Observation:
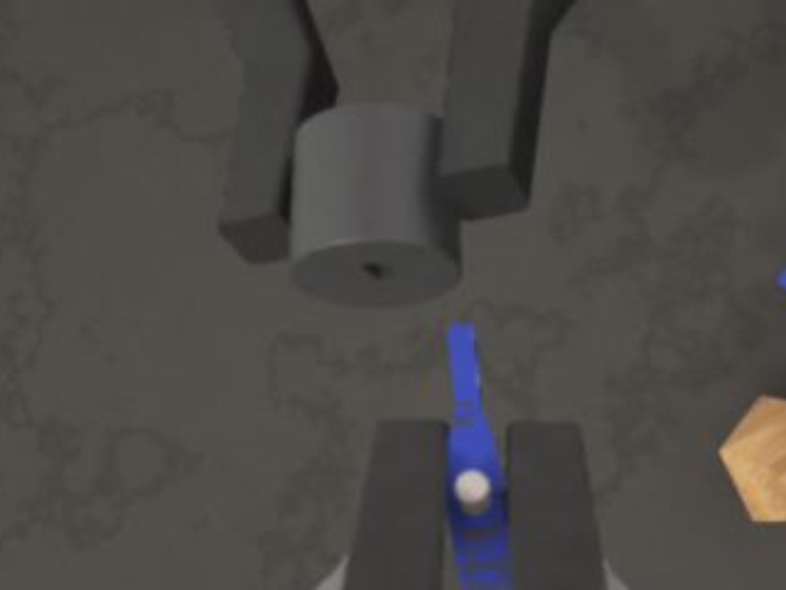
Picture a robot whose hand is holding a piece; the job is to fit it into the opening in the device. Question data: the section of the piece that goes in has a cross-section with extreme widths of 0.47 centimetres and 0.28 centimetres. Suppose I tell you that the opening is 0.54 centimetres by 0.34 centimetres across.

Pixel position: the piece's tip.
[461, 331]
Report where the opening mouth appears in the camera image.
[381, 270]
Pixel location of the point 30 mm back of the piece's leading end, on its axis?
[486, 580]
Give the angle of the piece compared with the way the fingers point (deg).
41 degrees
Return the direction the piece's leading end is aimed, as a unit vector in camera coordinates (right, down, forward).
[-0.11, -0.84, 0.53]
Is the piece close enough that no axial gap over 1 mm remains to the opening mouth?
no
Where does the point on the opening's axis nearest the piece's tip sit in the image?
[381, 342]
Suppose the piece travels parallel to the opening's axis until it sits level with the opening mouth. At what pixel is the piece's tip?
[459, 258]
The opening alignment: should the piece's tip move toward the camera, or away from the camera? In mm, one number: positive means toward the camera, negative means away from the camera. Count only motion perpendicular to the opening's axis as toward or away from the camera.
-3
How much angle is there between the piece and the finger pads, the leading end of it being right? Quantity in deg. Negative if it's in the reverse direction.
-7
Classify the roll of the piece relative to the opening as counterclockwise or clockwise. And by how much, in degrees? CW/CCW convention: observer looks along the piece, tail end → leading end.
Hard to tell from this view: somewhere between 34 degrees clockwise and 5 degrees clockwise. I'd look again from closer, or from another side.
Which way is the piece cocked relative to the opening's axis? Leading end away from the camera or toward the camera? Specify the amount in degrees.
away, 8 degrees
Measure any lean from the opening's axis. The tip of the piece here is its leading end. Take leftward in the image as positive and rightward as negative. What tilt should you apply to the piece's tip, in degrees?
-4°
